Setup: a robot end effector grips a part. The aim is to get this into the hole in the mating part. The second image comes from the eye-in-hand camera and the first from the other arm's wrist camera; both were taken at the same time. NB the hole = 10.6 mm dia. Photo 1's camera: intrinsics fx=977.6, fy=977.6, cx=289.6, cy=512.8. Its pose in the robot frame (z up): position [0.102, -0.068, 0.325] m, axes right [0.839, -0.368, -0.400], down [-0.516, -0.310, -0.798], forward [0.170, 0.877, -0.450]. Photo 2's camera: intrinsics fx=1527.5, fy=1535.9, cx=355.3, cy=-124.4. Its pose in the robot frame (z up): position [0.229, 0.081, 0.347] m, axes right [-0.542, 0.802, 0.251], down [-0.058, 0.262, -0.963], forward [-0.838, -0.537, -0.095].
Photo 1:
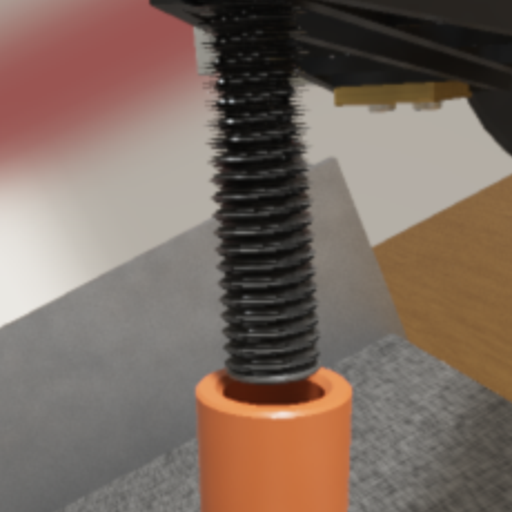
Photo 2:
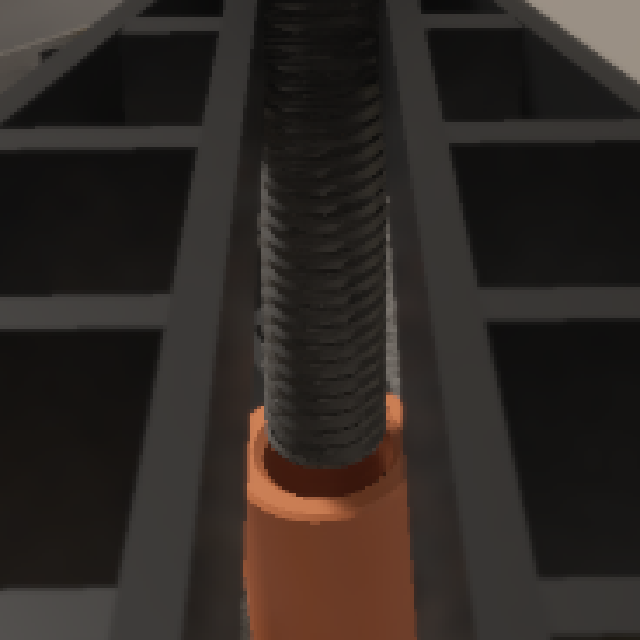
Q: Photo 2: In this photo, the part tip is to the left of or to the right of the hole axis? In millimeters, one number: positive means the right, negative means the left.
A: 0

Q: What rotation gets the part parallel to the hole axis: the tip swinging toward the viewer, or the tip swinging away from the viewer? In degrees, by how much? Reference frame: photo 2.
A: toward, 1 degree

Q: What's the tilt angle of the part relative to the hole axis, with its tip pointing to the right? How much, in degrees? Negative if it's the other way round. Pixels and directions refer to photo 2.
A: -4

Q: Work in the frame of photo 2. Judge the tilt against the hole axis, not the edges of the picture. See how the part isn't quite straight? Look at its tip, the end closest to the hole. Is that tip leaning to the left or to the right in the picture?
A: Left
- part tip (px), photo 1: [273, 371]
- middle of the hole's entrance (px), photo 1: [273, 385]
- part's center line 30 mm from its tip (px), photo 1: [252, 44]
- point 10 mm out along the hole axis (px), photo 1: [273, 288]
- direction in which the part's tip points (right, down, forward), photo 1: [0.06, 0.91, 0.41]
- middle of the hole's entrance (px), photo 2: [327, 444]
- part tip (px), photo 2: [325, 429]
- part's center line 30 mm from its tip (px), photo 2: [322, 96]
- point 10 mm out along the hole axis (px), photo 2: [316, 340]
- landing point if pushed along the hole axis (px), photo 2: [327, 444]
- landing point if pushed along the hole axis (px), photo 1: [273, 385]
